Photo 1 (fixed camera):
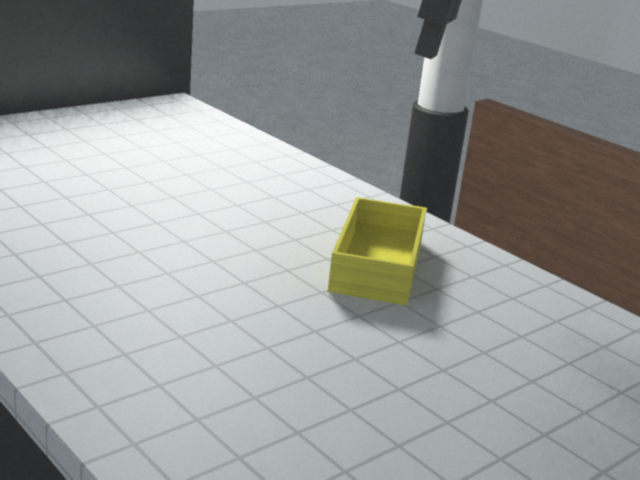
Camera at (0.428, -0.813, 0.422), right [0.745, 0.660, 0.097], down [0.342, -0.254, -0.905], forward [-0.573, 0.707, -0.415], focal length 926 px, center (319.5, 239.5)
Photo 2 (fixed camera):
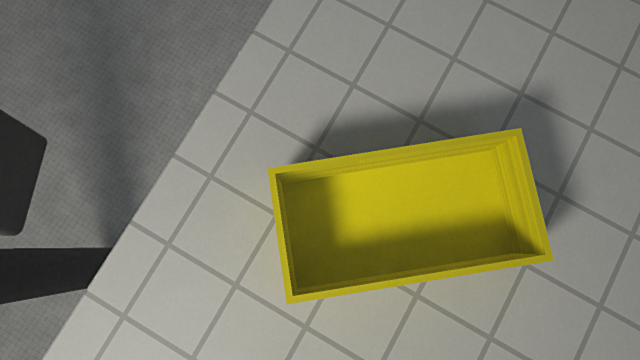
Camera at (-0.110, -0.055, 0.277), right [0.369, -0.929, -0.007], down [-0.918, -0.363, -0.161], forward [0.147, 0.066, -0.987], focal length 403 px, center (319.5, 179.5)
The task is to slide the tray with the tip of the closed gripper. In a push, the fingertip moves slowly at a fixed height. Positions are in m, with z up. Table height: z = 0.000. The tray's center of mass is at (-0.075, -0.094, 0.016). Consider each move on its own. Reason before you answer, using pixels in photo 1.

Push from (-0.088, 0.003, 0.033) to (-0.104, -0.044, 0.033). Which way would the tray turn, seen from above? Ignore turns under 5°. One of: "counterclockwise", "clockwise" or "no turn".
Center of mass: (379, 252)
Path: (424, 211) to (388, 216)
Looking along the push, its line passes 0.045 m right of the center of mass.
Pushing on the right turns it counterclockwise.
Answer: counterclockwise

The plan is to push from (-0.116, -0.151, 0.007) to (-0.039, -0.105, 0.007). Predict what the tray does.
Center of mass: (379, 252)
Path: (312, 260) to (399, 275)
Looking along the push, its line passes 0.028 m right of the center of mass.
Pushing on the right turns it counterclockwise.
Answer: It slides, and turns counterclockwise by about 40° (seen from above).

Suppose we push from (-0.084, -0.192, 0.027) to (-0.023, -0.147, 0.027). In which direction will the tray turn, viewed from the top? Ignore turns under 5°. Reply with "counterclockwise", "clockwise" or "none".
Center of mass: (379, 252)
Path: (310, 265) to (388, 275)
Looking along the push, its line passes 0.074 m right of the center of mass.
Pushing on the right turns it counterclockwise.
Answer: counterclockwise

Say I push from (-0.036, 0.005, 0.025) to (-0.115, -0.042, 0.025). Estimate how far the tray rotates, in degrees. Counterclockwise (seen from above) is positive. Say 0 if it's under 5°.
Center of mass: (379, 252)
Path: (464, 233) to (380, 220)
Looking along the push, its line passes 0.065 m right of the center of mass.
Pushing on the right turns it counterclockwise.
Answer: 30
